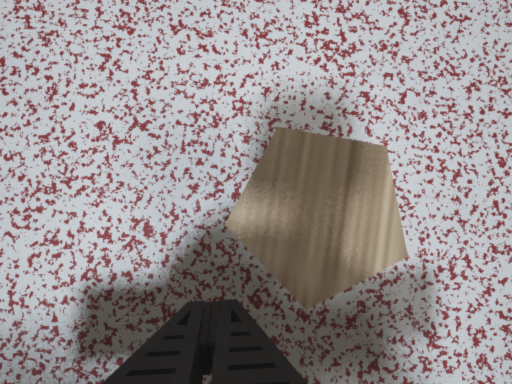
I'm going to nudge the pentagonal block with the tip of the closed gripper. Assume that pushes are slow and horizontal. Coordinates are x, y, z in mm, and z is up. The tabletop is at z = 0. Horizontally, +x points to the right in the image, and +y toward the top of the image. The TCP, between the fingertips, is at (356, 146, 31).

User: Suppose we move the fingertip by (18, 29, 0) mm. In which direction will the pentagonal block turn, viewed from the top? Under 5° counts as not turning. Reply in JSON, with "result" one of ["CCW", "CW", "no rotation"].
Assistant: {"result": "CW"}
